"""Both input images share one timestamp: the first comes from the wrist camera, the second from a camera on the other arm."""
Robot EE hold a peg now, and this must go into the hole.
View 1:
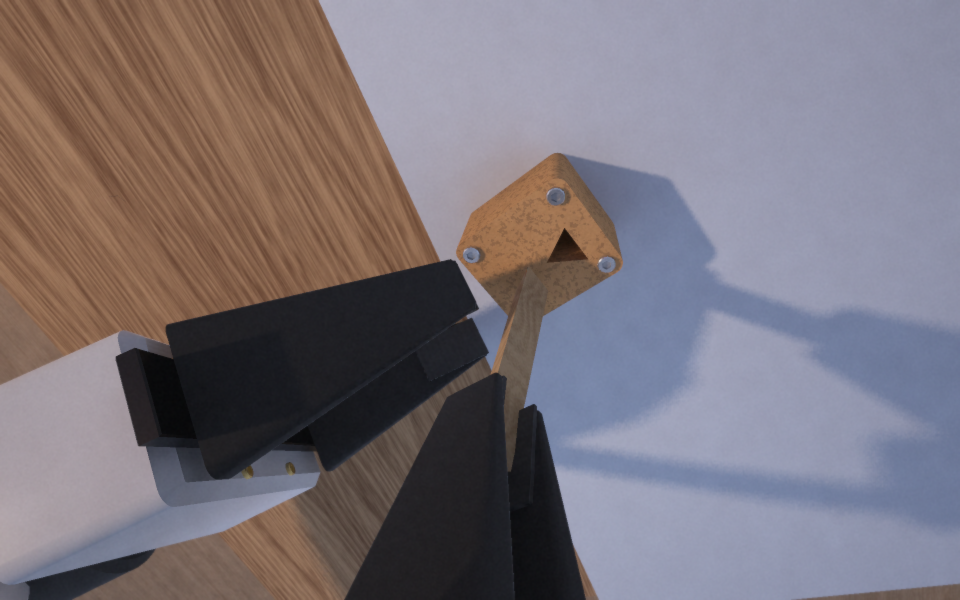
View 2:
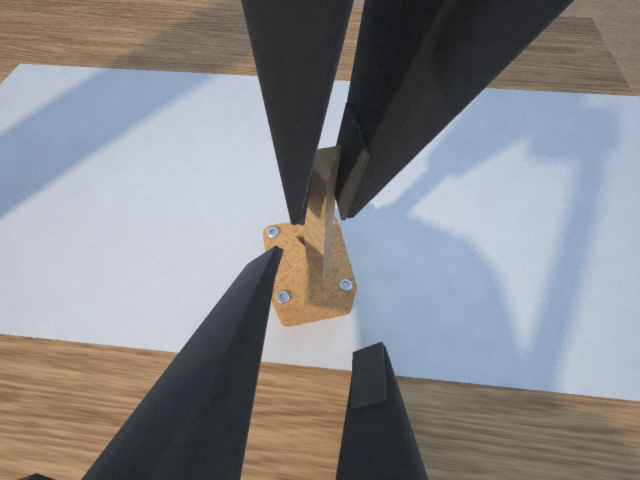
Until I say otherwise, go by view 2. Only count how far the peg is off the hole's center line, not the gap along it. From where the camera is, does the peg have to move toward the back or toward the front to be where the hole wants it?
back
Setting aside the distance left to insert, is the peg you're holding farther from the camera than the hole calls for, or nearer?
Nearer
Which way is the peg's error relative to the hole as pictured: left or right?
Right
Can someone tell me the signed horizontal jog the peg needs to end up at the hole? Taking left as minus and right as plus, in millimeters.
-4.5 mm
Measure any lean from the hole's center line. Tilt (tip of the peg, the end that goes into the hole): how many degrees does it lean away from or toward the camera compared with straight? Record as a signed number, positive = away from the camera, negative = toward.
6°
